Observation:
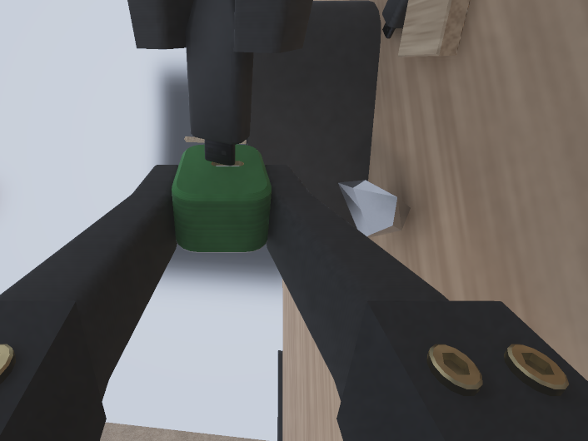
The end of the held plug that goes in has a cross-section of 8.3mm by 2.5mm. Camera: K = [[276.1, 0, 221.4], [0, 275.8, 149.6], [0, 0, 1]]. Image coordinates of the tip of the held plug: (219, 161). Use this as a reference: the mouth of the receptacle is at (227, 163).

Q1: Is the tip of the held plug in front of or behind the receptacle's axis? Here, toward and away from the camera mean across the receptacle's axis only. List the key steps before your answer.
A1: Tip at (219, 161), receptacle at (227, 163)
Gap along the axis ≈ 3.1 mm
Pushed straight in, it lands at (219, 172)
Its miss has a component of 9.1 px toward the viewer
Scale that way ≈ 1.7 px/mm
Offset = 9.1 / 1.7 = 5.4 mm
So: in front
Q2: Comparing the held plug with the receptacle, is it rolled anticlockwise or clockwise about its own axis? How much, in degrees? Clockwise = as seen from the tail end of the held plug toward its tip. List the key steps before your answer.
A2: Across its tip, its midline runs from (205, 158) to (234, 165)
Matched to the receptacle, that would run from (203, 161) to (235, 161)
So it's rolled about 28° clockwise
So: clockwise, 28 deg
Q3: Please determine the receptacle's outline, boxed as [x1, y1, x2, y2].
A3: [211, 161, 243, 166]
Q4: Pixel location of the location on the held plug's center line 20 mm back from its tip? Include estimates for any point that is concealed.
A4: (219, 81)
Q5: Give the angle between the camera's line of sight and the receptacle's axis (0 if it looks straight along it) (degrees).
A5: 64 deg
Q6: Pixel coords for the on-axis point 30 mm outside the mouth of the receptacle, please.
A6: (228, 47)
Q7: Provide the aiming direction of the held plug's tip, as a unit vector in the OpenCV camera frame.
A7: [0.00, 0.91, 0.40]
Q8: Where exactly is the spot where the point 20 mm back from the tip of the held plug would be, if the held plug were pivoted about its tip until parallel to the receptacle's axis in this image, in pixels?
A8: (219, 81)
